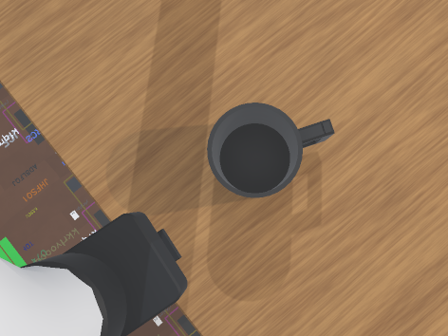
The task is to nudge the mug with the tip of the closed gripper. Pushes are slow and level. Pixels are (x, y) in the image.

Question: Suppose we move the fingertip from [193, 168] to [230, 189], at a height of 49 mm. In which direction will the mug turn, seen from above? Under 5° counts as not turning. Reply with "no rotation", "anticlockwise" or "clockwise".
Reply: anticlockwise

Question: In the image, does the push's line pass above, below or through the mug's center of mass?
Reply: Below it

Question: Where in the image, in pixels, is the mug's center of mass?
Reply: [262, 152]

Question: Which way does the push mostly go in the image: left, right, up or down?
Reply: right
